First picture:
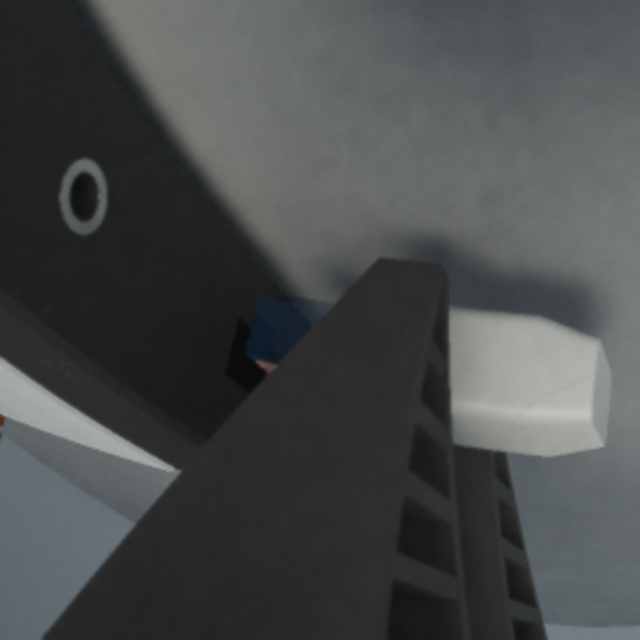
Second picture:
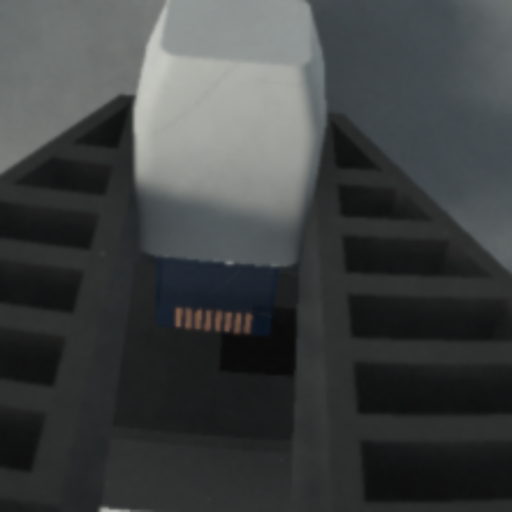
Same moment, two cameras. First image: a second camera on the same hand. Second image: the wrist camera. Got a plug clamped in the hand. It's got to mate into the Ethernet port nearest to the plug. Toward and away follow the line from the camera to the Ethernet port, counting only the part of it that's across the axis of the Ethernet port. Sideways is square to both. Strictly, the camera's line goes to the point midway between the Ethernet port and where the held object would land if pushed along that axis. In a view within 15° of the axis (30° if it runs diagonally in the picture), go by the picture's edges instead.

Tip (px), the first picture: [274, 346]
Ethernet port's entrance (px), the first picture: [255, 365]
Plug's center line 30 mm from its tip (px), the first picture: [525, 387]
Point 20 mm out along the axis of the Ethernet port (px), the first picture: [401, 386]
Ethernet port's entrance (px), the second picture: [277, 348]
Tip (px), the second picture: [214, 306]
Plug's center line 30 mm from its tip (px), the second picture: [231, 101]
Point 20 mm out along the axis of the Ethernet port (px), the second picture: [298, 230]
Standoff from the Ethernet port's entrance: 6.5 mm
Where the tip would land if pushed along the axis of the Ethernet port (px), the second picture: [211, 341]
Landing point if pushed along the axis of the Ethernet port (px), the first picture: [228, 338]
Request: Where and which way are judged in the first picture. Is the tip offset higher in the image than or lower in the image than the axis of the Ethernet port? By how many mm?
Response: Higher, 2.6 mm
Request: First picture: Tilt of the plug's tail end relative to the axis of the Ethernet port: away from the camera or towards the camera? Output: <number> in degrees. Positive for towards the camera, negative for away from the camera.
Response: 1
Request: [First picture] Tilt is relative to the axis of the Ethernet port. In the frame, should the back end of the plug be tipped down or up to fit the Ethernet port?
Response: up
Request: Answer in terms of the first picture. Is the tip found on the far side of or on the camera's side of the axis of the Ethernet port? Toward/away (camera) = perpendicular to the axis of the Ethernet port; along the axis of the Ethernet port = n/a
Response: Camera's side
